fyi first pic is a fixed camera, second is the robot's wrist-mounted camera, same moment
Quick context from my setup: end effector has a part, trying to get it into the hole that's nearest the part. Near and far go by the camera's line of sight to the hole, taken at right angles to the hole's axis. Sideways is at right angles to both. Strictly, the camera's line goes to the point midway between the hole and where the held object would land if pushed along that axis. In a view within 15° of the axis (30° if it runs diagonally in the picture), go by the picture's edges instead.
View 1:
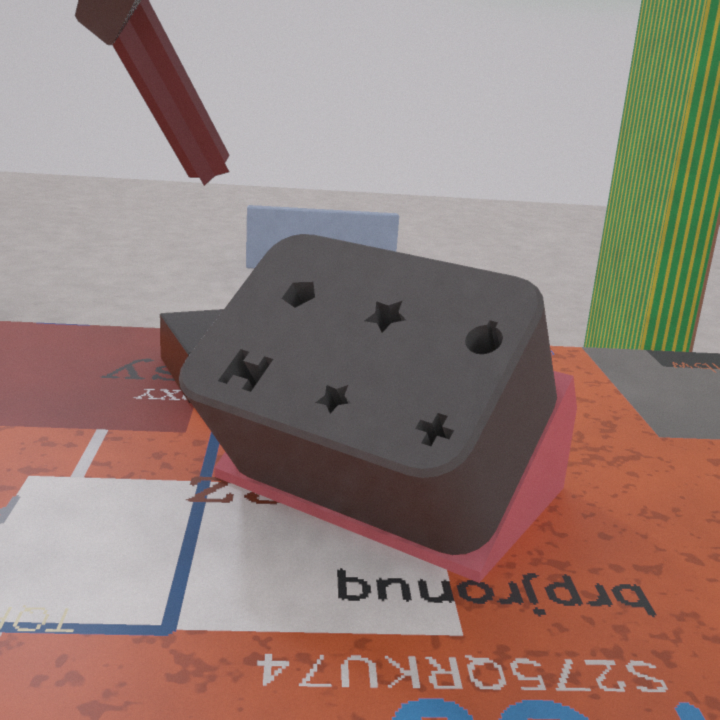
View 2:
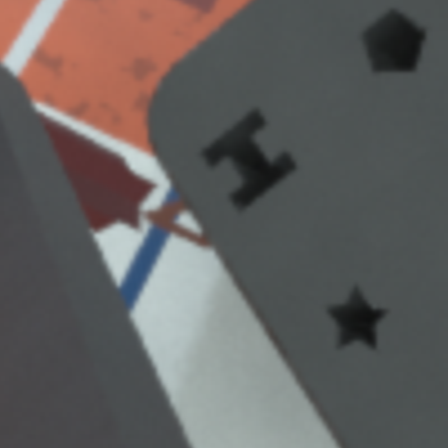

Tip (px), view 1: [211, 170]
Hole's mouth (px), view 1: [334, 397]
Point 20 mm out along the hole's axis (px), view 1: [310, 348]
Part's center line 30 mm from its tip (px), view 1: [134, 29]
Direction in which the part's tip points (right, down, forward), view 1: [0.31, 0.62, 0.72]
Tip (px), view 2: [122, 199]
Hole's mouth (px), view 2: [356, 319]
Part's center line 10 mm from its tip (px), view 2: [79, 177]
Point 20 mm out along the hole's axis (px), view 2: [306, 299]
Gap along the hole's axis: 72.8 mm
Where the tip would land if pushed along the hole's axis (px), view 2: [342, 293]
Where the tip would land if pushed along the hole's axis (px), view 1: [321, 392]
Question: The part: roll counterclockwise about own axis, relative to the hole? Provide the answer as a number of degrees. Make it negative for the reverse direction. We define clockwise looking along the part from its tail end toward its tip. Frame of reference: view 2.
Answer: 0
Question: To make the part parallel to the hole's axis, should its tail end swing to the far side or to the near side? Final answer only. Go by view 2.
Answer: Near side
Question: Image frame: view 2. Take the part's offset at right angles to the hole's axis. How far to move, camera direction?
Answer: 3.2 mm toward the camera.
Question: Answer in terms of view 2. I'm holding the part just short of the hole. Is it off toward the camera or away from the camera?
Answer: It's off away from the camera.
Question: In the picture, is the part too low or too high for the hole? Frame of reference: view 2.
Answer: It's too high in the picture.
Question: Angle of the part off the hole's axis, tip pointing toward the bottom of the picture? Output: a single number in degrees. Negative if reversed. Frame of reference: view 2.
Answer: 2
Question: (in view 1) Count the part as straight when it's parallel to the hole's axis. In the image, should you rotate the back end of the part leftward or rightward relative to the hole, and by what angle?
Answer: Rightward, 2°
